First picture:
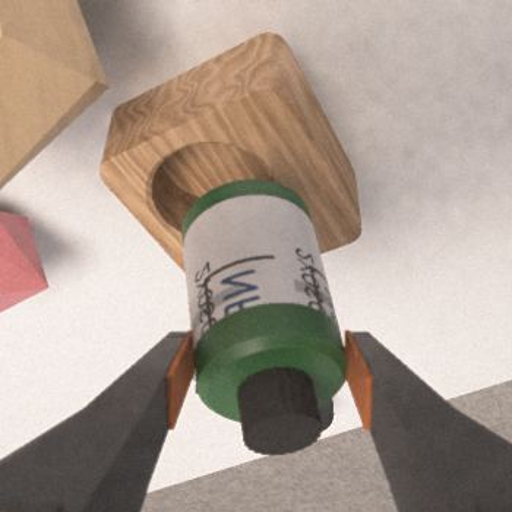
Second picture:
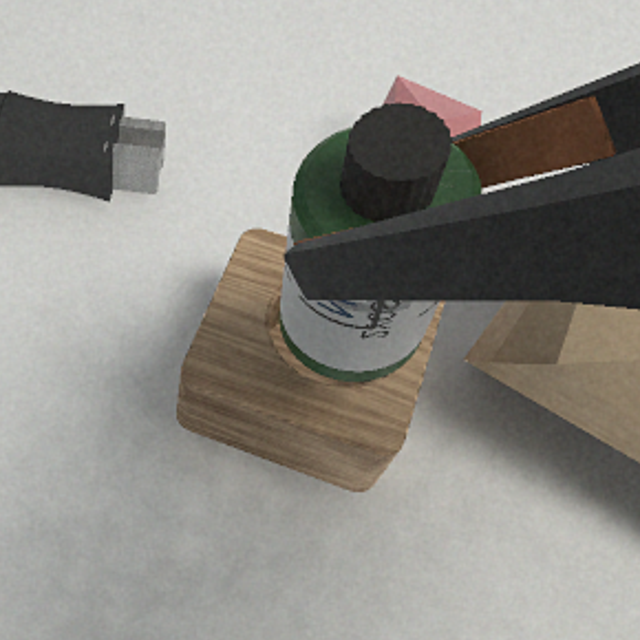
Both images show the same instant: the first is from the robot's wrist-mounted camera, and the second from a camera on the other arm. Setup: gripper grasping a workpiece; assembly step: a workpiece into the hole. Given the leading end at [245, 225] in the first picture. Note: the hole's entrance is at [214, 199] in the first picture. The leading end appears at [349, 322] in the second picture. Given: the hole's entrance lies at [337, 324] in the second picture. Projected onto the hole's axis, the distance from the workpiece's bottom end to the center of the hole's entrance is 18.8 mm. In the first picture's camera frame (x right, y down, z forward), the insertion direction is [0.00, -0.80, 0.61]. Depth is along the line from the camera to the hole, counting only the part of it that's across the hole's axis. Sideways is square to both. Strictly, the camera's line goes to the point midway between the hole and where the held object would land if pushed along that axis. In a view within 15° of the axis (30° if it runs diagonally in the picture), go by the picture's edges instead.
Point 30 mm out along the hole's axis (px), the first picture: [209, 274]
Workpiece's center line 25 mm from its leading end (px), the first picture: [258, 296]
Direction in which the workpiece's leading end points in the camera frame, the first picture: [-0.14, -0.80, 0.59]
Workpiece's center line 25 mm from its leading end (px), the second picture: [364, 266]
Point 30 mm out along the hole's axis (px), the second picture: [366, 256]
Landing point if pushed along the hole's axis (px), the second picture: [332, 361]
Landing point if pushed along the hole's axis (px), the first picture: [247, 179]
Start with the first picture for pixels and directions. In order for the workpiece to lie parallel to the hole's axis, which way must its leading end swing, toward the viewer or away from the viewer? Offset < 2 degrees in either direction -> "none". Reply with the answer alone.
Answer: none
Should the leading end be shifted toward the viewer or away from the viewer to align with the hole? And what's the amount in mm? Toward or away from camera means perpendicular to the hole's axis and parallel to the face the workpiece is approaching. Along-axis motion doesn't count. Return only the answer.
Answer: 8 mm away
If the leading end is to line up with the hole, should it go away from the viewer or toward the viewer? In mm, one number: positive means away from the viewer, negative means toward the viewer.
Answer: 8
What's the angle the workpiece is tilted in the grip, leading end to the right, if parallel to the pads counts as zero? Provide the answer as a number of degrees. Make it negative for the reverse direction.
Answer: -8
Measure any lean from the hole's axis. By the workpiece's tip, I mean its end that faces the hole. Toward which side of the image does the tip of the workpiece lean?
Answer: Left
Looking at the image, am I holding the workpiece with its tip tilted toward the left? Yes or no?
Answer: Yes
